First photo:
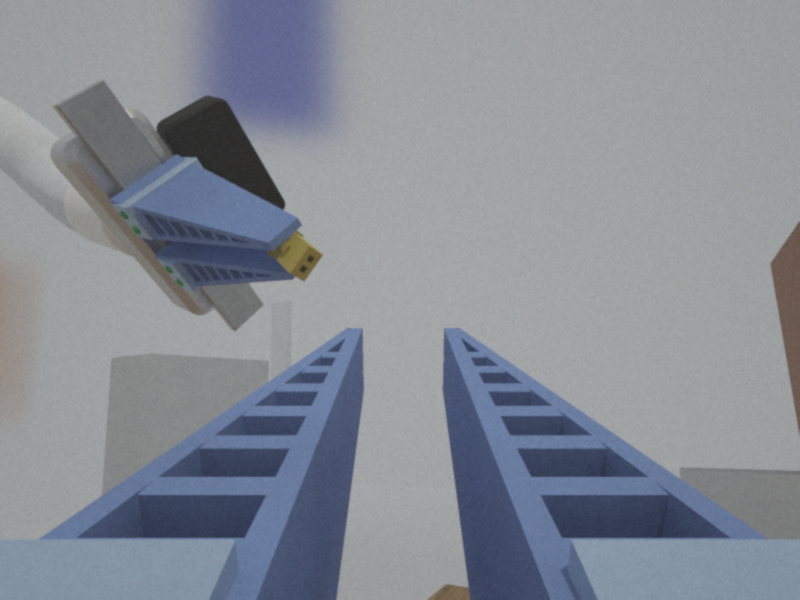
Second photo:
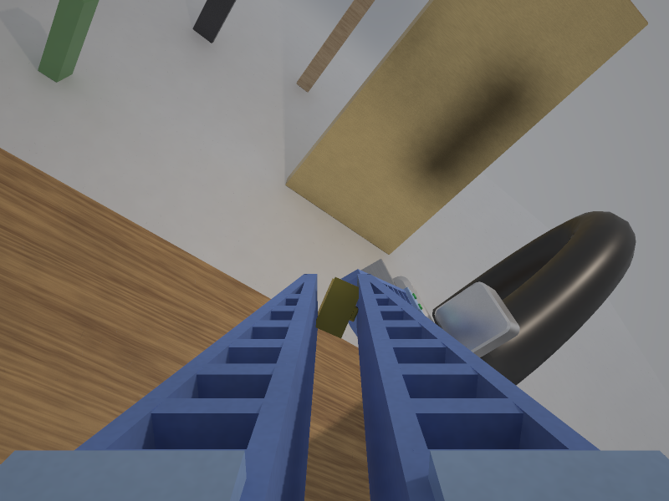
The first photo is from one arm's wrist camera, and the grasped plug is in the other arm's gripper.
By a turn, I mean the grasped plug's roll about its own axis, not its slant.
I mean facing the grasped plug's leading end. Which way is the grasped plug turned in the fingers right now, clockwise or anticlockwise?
anticlockwise

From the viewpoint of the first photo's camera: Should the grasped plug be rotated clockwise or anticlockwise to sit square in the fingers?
clockwise

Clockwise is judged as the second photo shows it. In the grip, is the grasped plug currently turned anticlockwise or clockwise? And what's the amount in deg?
24 deg clockwise

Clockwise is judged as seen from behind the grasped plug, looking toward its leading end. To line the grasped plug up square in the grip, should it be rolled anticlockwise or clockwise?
anticlockwise
